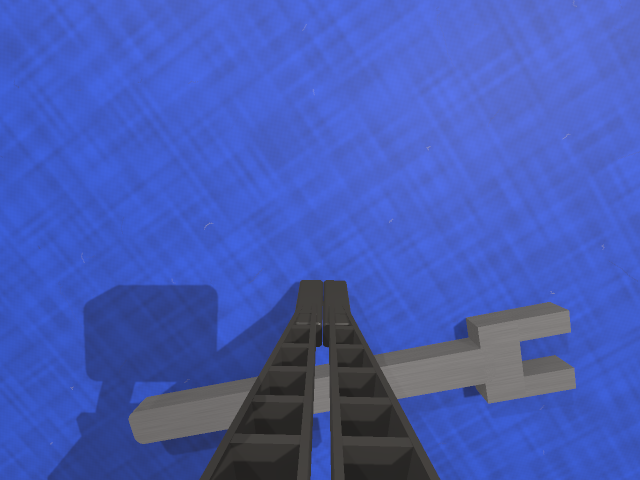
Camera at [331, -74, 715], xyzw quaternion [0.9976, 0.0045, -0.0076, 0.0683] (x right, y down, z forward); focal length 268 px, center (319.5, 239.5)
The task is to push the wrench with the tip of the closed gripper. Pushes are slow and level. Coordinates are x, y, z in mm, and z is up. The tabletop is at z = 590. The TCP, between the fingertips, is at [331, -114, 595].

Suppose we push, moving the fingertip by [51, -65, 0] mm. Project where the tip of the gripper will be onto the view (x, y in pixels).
[424, 417]

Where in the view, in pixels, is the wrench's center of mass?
[363, 380]

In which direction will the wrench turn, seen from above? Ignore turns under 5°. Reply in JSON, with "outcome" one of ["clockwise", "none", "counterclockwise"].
{"outcome": "clockwise"}
